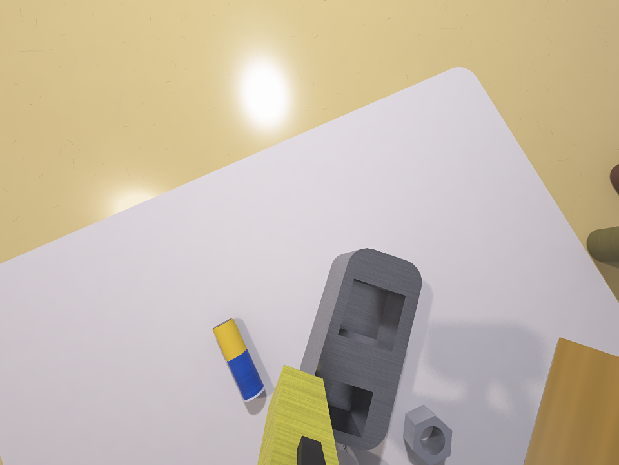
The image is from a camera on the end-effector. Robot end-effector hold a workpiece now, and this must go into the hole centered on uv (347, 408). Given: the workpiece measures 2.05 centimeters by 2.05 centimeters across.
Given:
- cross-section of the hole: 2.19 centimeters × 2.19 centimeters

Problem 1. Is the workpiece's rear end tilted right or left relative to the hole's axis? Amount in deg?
4 deg left
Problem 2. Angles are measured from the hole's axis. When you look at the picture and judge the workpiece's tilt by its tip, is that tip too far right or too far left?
The tip is too far right.
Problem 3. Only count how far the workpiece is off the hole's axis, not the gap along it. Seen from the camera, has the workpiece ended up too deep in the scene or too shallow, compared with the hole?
Too shallow
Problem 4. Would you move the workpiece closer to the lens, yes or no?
No
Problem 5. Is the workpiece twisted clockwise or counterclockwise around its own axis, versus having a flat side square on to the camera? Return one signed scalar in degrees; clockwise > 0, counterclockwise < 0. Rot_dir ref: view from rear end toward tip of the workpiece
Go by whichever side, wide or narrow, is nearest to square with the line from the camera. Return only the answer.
20
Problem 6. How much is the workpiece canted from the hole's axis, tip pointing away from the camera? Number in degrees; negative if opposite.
-4
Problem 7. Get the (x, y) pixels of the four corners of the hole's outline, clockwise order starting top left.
x=333, y=379, x=373, y=392, x=361, y=437, x=320, y=425
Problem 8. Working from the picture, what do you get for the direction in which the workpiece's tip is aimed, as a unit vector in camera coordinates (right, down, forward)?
[-0.04, 0.07, 1.00]
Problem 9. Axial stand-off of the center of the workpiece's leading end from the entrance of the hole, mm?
3.2 mm
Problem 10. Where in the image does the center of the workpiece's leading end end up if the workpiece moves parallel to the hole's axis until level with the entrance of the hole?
x=295, y=388
